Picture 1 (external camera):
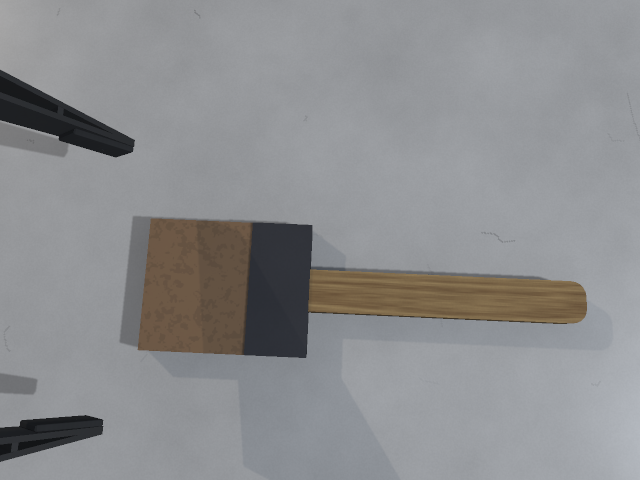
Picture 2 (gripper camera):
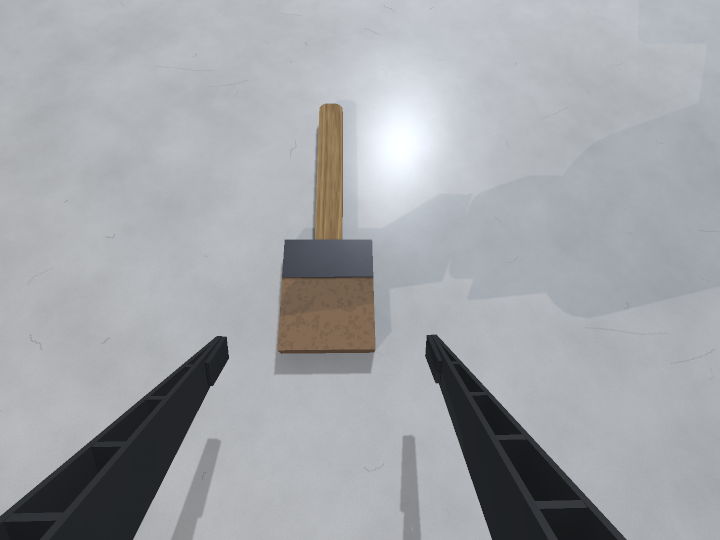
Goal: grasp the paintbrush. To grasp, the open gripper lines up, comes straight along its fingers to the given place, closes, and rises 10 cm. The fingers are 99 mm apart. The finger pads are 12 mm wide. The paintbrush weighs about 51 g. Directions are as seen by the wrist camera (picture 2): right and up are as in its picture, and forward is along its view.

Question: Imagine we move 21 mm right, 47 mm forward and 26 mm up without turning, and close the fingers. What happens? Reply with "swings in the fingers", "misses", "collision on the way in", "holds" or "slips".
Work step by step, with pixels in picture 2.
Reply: Open fingertips: (288, 290) and (445, 289)
Their height above the table: 8 mm
Way in: a finger hits the paintbrush at (280, 304).
Answer: collision on the way in
